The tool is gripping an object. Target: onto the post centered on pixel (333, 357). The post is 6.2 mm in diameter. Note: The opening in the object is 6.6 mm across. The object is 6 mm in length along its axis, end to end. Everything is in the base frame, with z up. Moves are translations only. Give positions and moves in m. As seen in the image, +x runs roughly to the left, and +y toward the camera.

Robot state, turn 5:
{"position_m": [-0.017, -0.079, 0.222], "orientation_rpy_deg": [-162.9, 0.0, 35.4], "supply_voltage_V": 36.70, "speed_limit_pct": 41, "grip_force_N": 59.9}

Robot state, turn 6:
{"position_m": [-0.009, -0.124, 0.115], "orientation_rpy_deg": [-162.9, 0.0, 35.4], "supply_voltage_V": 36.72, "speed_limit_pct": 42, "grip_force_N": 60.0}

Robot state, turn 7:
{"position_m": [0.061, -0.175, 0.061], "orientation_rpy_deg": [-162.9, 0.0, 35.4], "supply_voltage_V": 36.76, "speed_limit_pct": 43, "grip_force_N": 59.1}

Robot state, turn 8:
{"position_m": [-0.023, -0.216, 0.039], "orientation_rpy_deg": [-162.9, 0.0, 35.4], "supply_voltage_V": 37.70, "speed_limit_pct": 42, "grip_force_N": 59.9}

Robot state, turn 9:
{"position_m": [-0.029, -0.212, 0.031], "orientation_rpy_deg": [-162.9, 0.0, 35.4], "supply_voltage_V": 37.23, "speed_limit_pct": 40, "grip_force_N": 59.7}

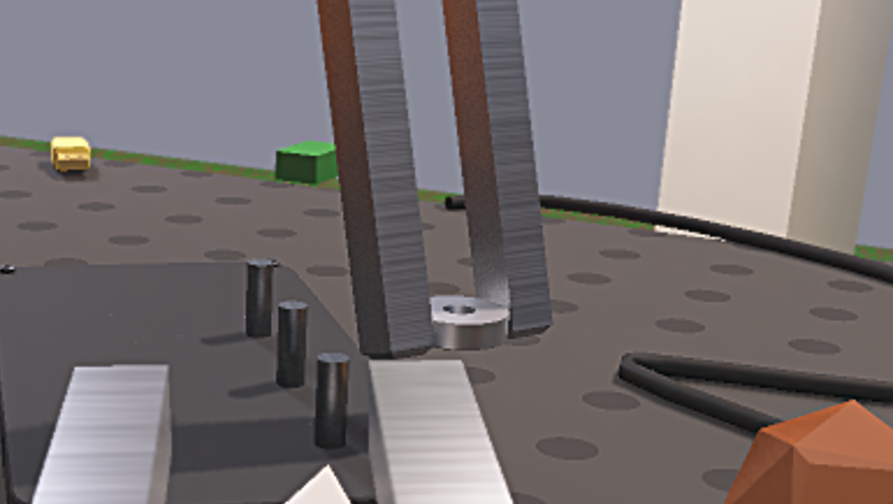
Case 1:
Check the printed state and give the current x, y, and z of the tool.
[-0.029, -0.212, 0.031]

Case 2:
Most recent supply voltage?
37.23 V

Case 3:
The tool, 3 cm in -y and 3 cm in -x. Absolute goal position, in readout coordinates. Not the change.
[-0.059, -0.242, 0.031]
